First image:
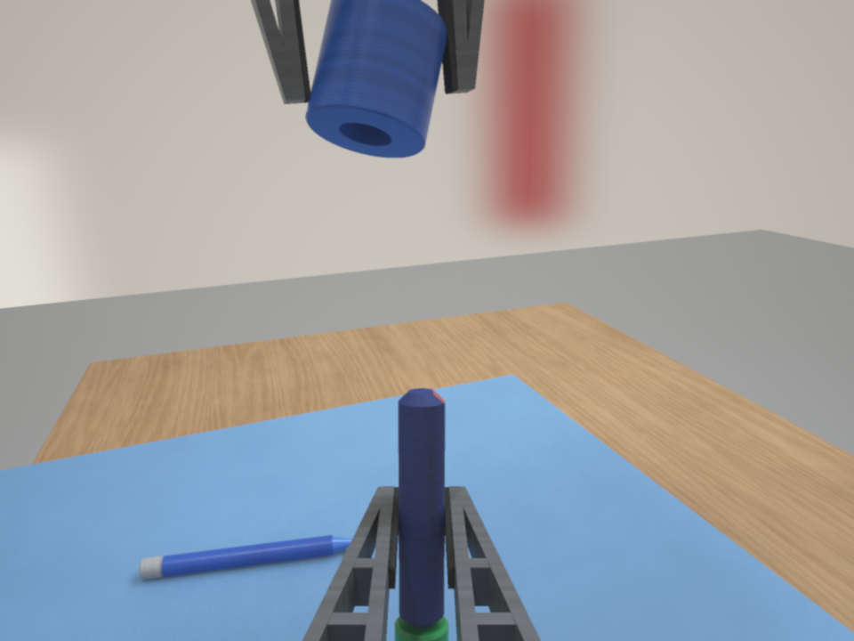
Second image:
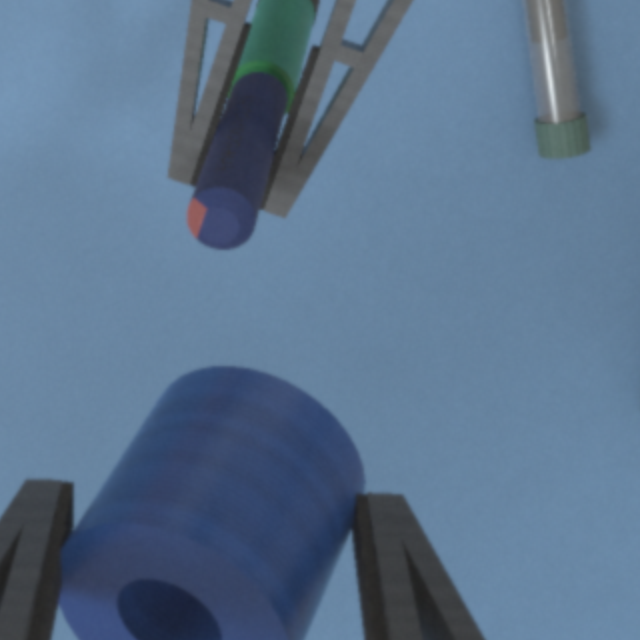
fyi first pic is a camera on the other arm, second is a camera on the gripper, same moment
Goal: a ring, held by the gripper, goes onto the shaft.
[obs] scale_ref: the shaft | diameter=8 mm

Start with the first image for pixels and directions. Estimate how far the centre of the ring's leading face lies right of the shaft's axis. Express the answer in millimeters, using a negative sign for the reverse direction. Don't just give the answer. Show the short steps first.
Leading end at [365, 134], shaft at [421, 391]
Gap along the axis ≈ 42.1 mm
Pushed straight on, it lands at [367, 394]
Its miss has a component of 53.8 px left
Scale that way ≈ 5.94 px/mm
Offset = 53.8 / 5.94 = 9.1 mm
=> -9.1

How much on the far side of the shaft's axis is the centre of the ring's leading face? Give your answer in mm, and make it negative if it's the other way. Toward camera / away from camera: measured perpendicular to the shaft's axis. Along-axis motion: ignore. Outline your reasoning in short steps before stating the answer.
The first image: leading end at [365, 134], shaft at [421, 391]
The second image: leading end at [257, 455], shaft at [219, 225]
Let g be the gap along the axis, d the offset away from the first image's camera, and s the offset to the right in the first image
s ≈ -9.1 mm
In the first image it looks 40.6 mm out along the axis: 0.98 g + 0.22 d + 0.01 s = 40.6
In the second image it looks 17.7 mm out along the axis: 0.46 g + 0.89 d + 0.01 s = 17.7
Solving: g = 41.9 mm, d = -1.7 mm
=> -1.7

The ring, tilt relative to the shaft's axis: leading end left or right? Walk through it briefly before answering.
Leading end at [365, 134]
10 mm back along its center line: [377, 75]
If it were straight, that would be at [364, 69]
The difference has a component of 12.5 px right
At about 6.3 px/mm, that's 12.5 / 6.3 = 2.0 mm
Its rear end leans asin(2.0 / 10) = 12° that way, so its leading end points left
=> left

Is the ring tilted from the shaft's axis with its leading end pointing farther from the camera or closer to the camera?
closer

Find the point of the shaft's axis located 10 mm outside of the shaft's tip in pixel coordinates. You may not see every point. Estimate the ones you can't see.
[421, 332]

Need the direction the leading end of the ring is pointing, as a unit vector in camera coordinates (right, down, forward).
[-0.19, 0.98, -0.09]

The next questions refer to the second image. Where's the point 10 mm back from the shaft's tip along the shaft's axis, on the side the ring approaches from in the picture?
[206, 267]

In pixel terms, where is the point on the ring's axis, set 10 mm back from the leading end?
[213, 538]

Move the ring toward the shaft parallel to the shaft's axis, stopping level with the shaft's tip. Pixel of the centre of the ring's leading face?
[300, 234]

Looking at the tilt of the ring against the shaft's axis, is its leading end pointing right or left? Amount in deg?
12 degrees right
